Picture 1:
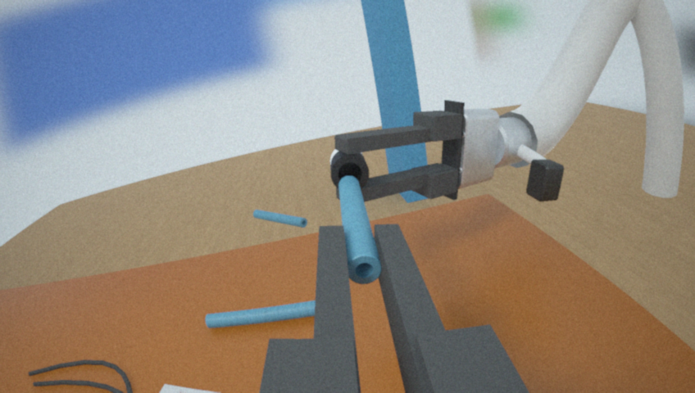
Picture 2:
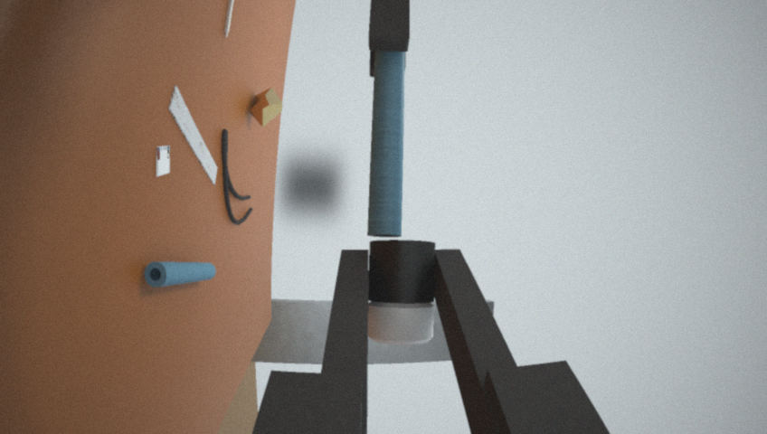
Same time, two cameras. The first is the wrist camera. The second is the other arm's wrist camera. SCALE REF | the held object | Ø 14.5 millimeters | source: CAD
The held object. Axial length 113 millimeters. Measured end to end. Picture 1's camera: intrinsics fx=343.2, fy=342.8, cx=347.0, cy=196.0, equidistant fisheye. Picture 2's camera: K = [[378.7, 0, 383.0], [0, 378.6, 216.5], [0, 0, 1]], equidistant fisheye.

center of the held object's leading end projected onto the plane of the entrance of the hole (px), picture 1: [348, 184]
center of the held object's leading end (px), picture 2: [384, 235]

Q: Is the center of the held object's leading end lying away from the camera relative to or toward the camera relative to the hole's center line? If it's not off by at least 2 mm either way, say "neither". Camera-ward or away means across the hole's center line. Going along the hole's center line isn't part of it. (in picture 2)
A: neither
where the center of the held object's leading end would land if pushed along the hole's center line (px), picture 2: [384, 242]
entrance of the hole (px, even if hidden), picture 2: [402, 242]
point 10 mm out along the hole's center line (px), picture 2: [402, 219]
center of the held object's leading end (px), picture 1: [348, 185]
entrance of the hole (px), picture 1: [350, 174]
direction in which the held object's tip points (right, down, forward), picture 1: [-0.05, -0.34, 0.94]

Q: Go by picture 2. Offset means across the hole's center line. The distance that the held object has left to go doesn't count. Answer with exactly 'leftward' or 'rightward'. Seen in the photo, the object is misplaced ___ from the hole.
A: leftward
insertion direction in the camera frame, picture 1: [-0.05, -0.34, 0.94]

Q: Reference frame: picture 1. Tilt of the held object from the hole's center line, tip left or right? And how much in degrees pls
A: 0°
